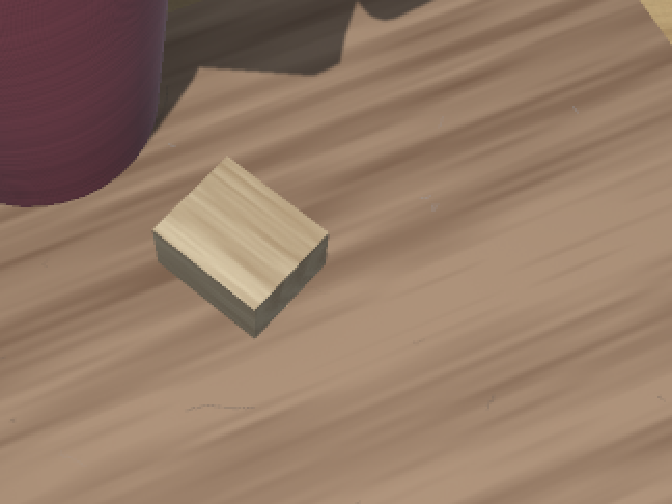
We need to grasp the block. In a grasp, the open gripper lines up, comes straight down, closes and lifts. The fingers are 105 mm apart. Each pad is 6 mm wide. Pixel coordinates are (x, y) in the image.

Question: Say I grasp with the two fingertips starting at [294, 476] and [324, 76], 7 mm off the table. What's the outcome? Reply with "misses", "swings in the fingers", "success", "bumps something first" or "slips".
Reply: slips
